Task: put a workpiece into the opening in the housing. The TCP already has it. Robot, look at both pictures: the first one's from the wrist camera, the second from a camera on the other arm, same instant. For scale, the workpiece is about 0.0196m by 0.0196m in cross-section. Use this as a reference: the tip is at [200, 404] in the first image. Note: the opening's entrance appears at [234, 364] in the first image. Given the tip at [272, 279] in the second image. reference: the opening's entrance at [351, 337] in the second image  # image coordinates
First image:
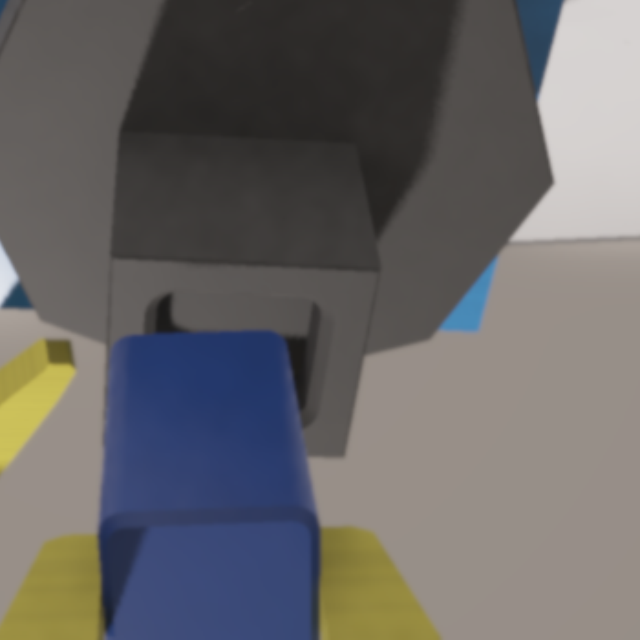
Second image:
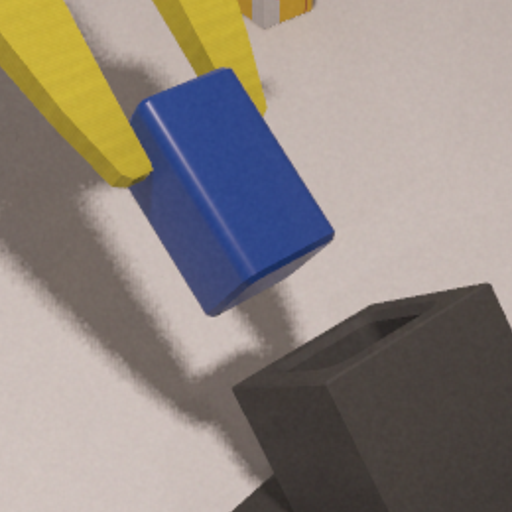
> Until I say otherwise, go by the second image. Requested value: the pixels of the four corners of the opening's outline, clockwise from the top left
[273, 369], [364, 315], [435, 303], [335, 364]
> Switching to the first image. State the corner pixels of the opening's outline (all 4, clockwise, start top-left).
[157, 297], [325, 306], [305, 426], [149, 418]
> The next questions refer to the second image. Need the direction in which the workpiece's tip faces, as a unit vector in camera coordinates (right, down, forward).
[0.51, 0.85, -0.09]
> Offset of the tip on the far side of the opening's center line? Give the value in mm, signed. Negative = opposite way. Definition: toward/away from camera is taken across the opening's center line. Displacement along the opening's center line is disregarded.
+3
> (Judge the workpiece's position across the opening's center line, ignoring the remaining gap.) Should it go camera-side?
Yes.
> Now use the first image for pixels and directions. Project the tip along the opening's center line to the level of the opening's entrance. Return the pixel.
[198, 324]
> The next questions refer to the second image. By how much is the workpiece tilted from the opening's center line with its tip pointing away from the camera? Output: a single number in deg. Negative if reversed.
-11
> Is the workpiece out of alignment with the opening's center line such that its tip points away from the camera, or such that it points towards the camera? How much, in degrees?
towards, 11 deg
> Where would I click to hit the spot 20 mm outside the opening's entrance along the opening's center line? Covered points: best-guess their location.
[297, 226]
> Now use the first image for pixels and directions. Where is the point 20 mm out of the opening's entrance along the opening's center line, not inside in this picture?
[240, 485]
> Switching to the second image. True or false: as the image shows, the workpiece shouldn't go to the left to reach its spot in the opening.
True
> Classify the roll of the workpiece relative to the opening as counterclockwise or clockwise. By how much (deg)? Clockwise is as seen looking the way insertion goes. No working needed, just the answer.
counterclockwise, 6 deg
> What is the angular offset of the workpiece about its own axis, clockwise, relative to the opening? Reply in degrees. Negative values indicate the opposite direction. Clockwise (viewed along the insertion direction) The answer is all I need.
-6
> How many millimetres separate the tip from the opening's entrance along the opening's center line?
14 mm
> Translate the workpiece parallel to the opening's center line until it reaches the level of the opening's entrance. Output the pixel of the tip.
[308, 353]
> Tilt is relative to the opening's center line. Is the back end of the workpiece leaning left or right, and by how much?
Left, 6°
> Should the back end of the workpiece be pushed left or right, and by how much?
Right, 6°
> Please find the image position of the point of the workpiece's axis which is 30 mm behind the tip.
[178, 129]
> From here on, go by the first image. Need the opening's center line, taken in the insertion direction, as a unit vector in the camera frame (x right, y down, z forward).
[0.02, -0.57, 0.82]
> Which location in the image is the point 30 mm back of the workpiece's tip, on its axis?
[210, 578]
